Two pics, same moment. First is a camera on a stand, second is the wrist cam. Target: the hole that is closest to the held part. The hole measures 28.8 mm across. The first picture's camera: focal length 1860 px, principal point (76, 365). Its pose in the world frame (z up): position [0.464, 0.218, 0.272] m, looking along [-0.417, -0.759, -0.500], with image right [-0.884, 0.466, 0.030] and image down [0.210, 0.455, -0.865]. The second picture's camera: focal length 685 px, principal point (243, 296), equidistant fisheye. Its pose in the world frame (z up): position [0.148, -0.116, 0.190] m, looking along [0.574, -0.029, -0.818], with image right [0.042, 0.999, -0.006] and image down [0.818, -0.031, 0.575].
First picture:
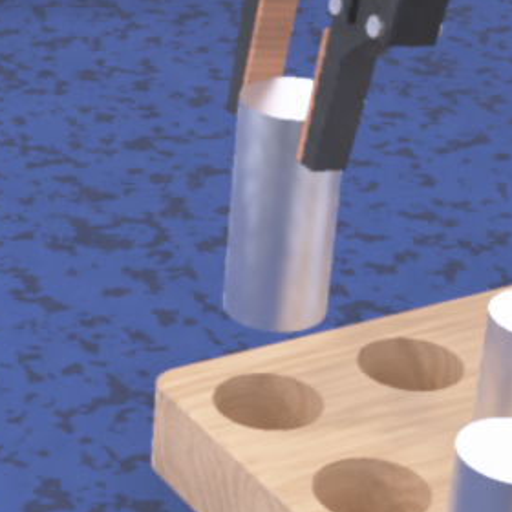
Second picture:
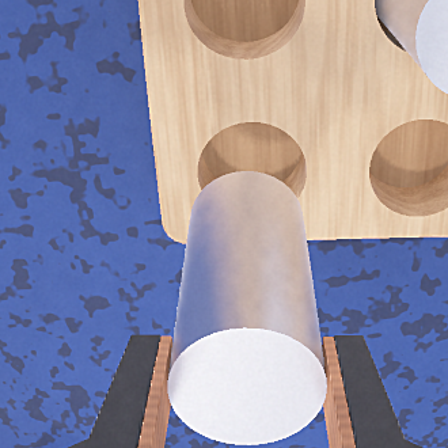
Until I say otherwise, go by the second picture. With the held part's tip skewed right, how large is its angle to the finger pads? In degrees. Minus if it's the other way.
0
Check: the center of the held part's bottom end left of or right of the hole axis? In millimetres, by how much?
1.4 mm left
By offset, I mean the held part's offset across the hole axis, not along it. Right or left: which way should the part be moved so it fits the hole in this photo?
right
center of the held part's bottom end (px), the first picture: (274, 306)
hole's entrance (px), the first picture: (268, 401)
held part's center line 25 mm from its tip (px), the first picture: (282, 216)
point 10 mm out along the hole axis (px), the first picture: (271, 367)
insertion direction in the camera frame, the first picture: [-0.03, 0.87, 0.50]
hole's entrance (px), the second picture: (252, 173)
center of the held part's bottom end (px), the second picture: (246, 222)
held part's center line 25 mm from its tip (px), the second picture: (246, 284)
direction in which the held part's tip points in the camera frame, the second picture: [0.00, -0.58, 0.82]
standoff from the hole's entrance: 26.8 mm
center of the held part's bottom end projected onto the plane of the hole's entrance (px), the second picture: (246, 173)
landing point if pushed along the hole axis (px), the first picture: (265, 398)
